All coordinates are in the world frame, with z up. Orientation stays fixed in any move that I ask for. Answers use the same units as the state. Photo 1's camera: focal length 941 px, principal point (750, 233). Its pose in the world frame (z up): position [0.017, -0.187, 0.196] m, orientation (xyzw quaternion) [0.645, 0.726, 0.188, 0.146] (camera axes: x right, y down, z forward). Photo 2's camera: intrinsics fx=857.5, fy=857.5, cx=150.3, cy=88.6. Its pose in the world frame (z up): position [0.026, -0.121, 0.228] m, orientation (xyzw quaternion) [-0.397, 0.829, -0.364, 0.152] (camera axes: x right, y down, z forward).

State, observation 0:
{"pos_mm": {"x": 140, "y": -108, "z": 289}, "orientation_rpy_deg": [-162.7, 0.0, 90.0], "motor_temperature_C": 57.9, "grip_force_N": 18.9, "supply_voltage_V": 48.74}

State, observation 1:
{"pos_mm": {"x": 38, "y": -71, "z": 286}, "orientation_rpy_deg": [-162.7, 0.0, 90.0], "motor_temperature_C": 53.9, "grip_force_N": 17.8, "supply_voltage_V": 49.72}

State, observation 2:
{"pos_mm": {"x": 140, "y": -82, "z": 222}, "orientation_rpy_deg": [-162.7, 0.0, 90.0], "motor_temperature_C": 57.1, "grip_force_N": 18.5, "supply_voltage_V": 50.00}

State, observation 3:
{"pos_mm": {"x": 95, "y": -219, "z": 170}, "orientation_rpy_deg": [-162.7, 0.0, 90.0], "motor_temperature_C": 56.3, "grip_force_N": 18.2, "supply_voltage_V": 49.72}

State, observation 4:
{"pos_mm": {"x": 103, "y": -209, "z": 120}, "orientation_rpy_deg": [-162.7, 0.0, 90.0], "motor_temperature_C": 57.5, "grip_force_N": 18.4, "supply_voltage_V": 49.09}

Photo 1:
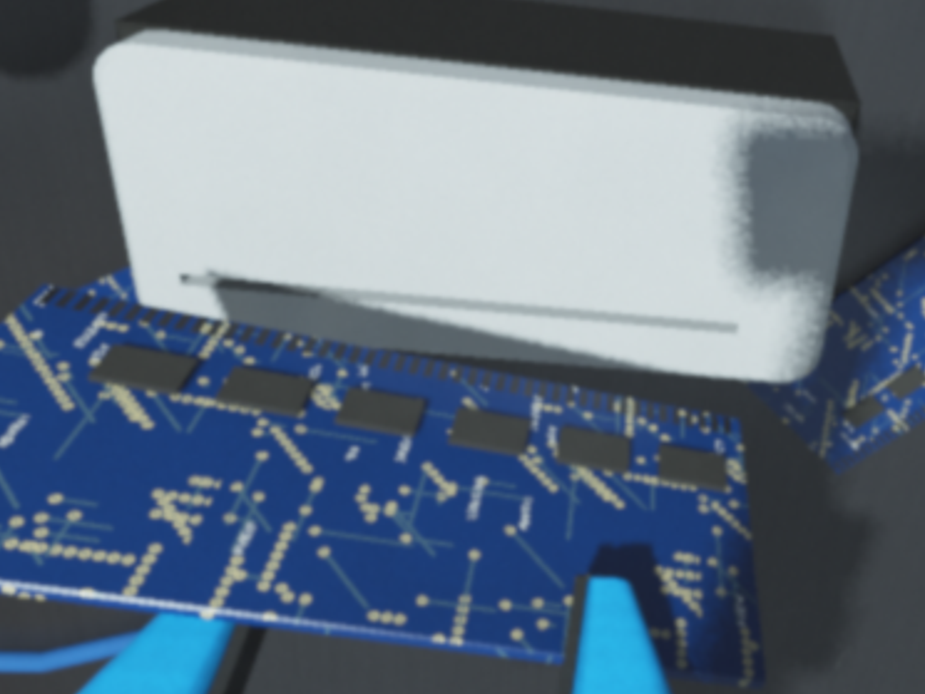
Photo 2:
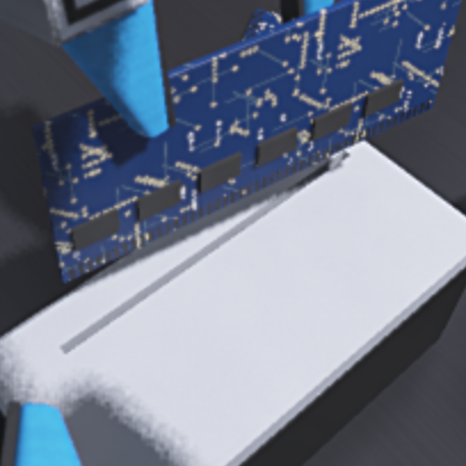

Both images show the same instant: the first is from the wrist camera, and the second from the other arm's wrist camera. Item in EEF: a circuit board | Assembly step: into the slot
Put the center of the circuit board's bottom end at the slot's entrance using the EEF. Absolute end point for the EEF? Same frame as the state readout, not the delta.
{"x": 113, "y": -210, "z": 90}
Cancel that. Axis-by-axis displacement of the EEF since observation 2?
{"x": -37, "y": -127, "z": -102}
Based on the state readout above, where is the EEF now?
{"x": 103, "y": -209, "z": 120}
